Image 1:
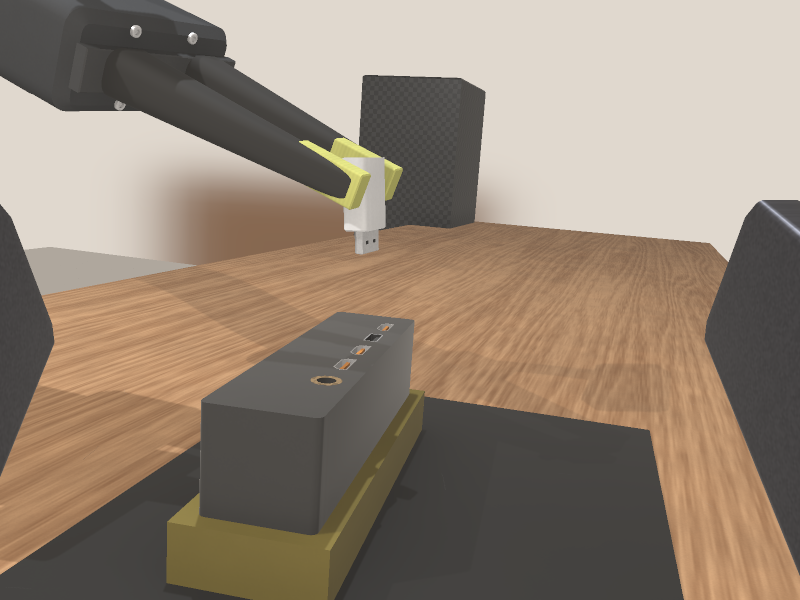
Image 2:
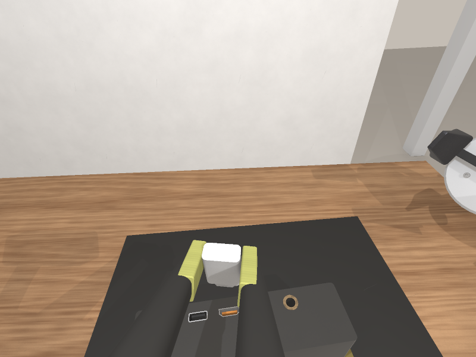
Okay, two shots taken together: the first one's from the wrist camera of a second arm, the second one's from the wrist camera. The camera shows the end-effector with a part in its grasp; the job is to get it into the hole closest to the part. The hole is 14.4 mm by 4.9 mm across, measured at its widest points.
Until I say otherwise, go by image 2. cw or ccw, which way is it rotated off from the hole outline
cw

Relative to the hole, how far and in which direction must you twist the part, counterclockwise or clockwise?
Twist it 13° counterclockwise.

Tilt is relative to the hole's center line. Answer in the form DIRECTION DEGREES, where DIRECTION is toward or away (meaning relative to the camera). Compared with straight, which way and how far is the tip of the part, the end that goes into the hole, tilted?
away 5

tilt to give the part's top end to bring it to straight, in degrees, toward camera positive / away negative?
-5°
